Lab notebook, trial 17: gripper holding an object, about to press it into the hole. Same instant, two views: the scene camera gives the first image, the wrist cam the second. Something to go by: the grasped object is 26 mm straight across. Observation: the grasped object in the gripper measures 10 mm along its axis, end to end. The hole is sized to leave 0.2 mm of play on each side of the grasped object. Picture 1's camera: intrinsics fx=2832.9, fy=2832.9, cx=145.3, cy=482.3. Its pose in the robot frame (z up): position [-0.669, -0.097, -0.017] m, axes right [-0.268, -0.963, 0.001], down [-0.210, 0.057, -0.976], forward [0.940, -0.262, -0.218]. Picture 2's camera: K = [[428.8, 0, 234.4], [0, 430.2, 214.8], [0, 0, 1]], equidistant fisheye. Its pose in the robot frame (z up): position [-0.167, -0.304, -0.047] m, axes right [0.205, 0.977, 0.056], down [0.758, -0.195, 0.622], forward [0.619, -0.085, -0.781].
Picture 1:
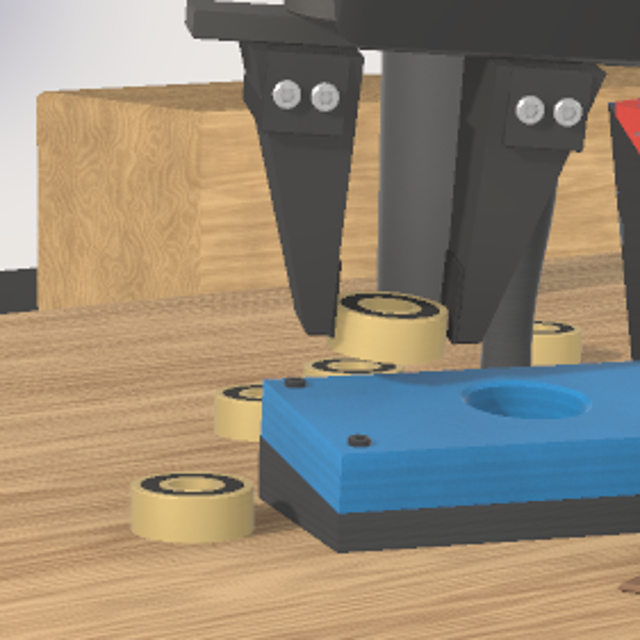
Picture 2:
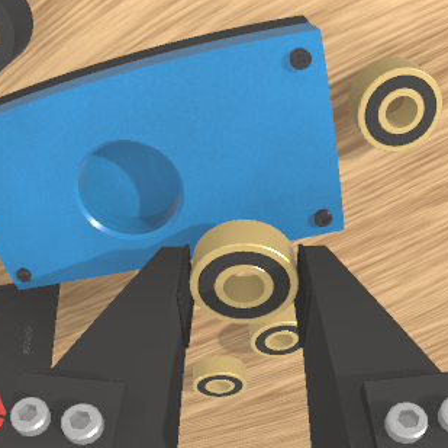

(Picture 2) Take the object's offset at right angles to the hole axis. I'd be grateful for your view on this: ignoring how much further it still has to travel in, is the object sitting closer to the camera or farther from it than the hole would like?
farther

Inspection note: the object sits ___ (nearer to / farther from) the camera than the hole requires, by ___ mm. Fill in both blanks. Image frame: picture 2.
Farther from, 12.7 mm

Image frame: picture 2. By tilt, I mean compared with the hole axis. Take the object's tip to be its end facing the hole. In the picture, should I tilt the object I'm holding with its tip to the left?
Yes

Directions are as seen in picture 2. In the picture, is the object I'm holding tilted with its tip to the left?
No

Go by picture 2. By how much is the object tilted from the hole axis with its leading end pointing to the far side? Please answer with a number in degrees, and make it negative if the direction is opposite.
-1.4
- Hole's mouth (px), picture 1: [526, 399]
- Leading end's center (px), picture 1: [385, 348]
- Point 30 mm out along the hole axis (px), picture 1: [537, 264]
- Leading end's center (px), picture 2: [243, 262]
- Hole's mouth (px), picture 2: [127, 193]
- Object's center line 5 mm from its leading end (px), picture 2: [243, 275]
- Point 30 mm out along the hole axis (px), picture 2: [100, 270]
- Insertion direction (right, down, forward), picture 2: [-0.03, -0.53, 0.85]
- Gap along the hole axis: 6.1 mm
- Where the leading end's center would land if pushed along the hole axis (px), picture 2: [242, 247]
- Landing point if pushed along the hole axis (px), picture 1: [383, 374]
